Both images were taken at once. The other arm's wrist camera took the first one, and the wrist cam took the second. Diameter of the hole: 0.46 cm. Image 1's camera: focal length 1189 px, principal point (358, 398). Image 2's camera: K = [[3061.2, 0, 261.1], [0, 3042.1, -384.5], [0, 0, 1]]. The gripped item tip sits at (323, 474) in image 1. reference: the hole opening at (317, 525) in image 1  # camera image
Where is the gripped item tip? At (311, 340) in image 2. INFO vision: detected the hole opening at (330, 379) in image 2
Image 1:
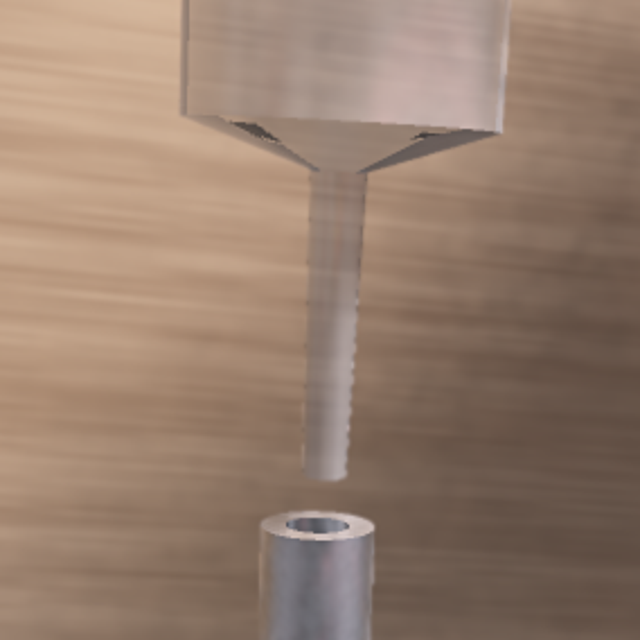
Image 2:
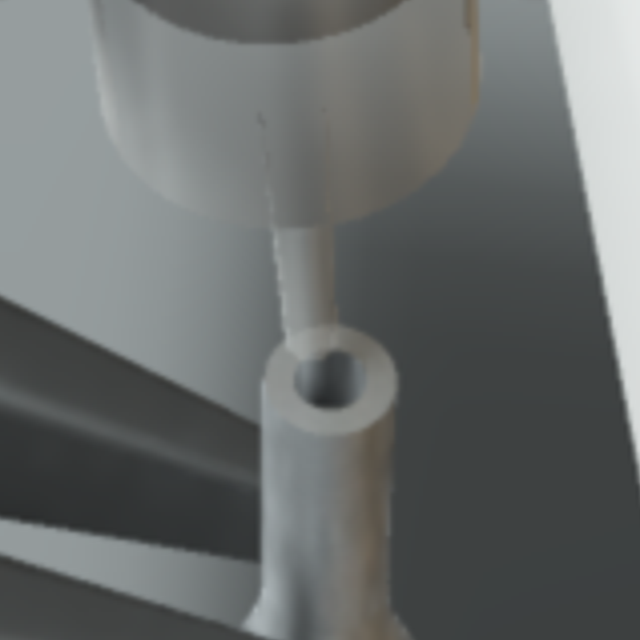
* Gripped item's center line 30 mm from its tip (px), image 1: (345, 26)
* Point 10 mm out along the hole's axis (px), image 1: (322, 385)
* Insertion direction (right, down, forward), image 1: [-0.04, 0.99, 0.14]
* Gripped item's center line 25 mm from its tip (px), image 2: (289, 65)
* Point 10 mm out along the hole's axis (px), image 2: (332, 277)
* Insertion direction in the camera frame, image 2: [0.00, 0.77, 0.64]
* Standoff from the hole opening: 4 mm
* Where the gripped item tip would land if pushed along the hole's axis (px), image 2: (310, 379)
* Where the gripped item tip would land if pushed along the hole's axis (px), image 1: (321, 529)
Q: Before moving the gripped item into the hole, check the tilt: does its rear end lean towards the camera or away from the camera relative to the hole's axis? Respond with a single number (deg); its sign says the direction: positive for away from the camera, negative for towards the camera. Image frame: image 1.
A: -3
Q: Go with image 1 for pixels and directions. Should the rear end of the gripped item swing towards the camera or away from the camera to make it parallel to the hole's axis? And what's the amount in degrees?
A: Away, 3°
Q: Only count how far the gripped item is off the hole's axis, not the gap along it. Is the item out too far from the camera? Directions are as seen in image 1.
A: No
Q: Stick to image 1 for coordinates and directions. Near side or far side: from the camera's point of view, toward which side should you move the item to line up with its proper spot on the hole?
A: Far side
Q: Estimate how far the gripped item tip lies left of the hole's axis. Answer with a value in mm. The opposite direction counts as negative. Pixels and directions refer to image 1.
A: 0
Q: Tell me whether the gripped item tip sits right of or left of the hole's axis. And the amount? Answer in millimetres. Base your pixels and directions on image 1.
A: 0 mm
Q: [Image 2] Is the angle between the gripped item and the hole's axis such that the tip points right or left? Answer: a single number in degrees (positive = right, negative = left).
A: 3
